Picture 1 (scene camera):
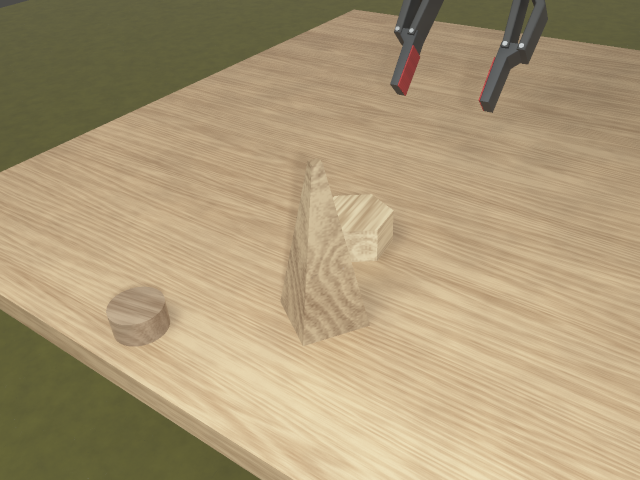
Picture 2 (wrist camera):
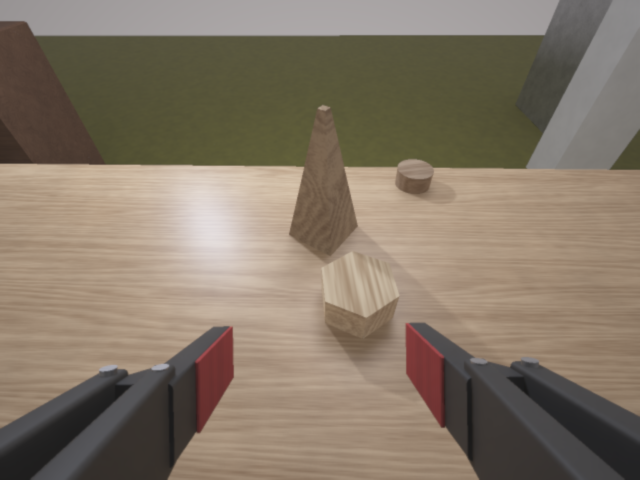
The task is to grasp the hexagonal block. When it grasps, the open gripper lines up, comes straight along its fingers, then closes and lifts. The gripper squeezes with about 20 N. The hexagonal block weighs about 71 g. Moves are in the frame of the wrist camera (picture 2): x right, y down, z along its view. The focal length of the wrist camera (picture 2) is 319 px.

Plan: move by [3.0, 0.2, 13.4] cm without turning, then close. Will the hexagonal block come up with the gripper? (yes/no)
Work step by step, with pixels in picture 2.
Open fingertips: [308, 301] and [399, 299]
Their height above the table: 2.0 cm
Way in: clear.
The fingers overlap it by 2.8 cm from their tips.
Width at the pads: 6.2 cm
Once gripped, the pads press on it head-on.
Weight: about 71 g
Center of mass: [357, 293]
The pads can hold that.
Answer: yes

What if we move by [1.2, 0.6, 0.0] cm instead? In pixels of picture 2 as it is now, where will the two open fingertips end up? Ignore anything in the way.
[258, 365] and [430, 361]

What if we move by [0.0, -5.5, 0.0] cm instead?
[233, 233] and [405, 230]

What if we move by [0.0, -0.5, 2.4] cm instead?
[245, 326] and [393, 323]

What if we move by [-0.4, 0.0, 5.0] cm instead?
[248, 323] and [377, 321]

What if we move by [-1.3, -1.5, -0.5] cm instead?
[201, 321] and [379, 318]

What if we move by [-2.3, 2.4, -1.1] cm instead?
[173, 416] and [359, 412]

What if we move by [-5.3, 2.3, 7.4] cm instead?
[185, 347] and [300, 345]
